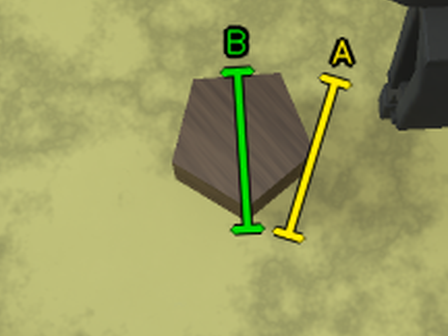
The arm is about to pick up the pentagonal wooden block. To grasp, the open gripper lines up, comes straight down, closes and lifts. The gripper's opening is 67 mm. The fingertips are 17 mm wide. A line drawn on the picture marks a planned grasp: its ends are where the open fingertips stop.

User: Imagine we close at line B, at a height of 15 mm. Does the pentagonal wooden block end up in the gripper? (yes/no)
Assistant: yes
